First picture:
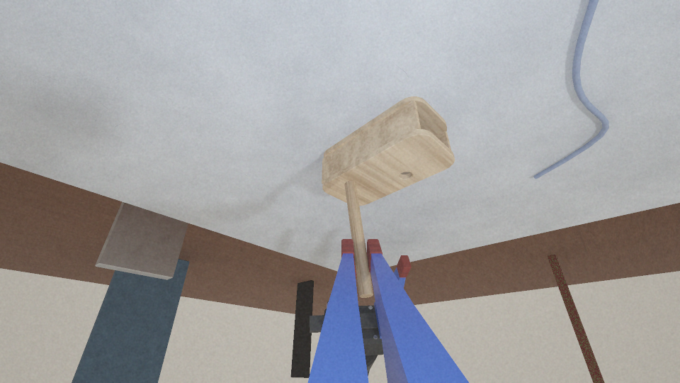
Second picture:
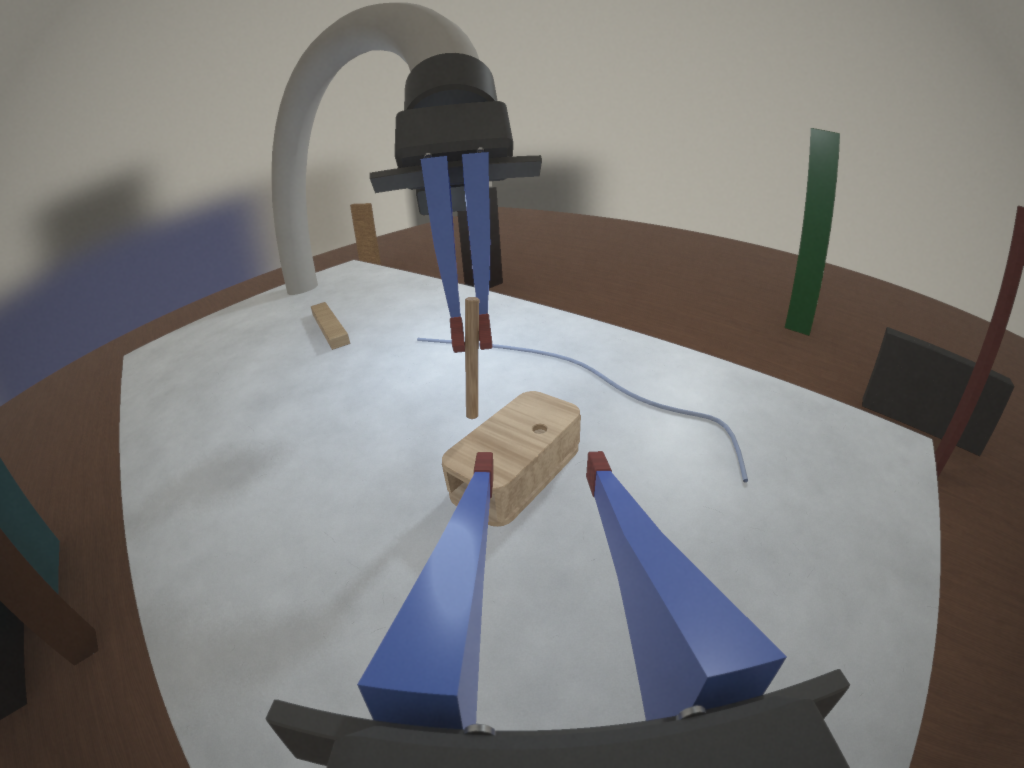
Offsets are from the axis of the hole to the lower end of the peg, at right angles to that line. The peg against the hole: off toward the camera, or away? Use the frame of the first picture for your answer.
toward the camera

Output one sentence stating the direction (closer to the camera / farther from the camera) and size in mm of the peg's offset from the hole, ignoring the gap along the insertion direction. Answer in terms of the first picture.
The peg is 12.9 mm closer to the camera.

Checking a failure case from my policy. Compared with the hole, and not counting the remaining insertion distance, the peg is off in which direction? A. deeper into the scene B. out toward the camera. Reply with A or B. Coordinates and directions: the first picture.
B

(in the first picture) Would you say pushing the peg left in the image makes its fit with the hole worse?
Yes

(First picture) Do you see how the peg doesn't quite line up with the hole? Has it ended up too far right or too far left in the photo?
It's ended up too far left.

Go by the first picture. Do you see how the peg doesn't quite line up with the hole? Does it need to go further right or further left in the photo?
It needs to go further right.

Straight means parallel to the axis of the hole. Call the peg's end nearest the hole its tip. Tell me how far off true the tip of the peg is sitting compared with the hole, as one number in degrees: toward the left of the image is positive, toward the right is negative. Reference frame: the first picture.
6°

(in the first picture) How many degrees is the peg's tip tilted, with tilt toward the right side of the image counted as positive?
-6°
